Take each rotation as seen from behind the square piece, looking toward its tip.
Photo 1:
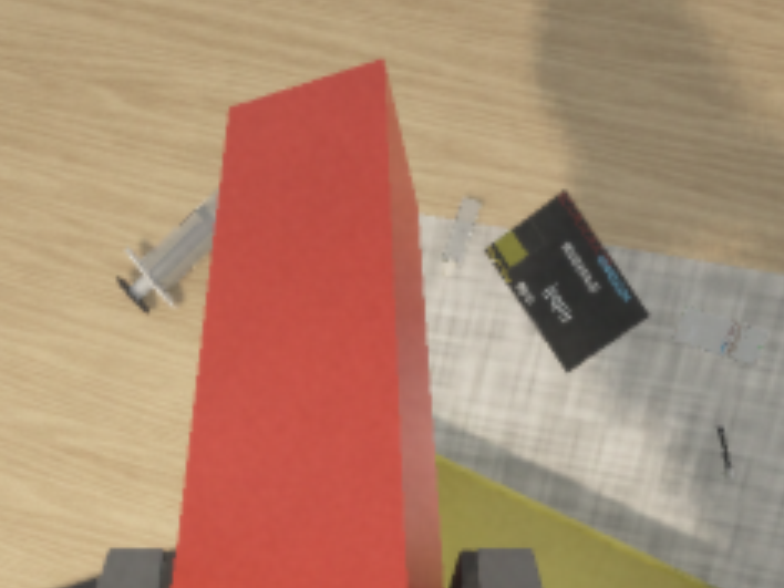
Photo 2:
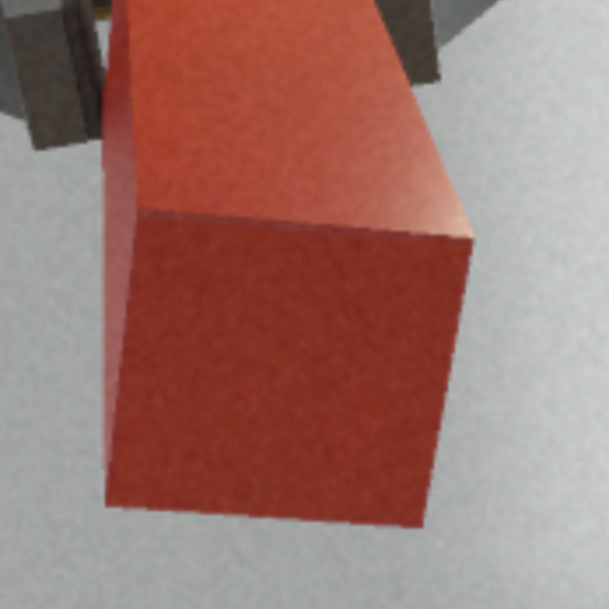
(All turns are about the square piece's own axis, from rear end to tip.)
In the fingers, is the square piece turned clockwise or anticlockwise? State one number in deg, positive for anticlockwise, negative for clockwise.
+16
